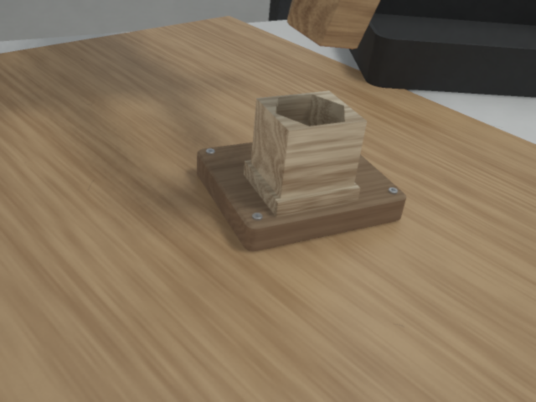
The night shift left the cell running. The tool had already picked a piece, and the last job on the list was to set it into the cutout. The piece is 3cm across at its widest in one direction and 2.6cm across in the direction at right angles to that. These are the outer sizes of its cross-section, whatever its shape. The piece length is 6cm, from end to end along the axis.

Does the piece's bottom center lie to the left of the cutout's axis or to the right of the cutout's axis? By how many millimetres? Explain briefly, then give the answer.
Bottom at (322, 28), cutout at (310, 109)
Gap along the axis ≈ 31.3 mm
Pushed straight in, it lands at (310, 109)
Its miss has a component of 0.0 px to the right
Scale that way ≈ 2.6 px/mm
Offset = 0.0 / 2.6 = 0.0 mm
Final answer: 0.0 mm
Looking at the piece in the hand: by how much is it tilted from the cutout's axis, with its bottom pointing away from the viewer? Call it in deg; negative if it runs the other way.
+9
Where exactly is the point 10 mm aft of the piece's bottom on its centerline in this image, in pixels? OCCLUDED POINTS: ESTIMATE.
(333, 2)
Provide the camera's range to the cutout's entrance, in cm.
22.4 cm
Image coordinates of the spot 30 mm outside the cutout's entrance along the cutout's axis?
(321, 31)
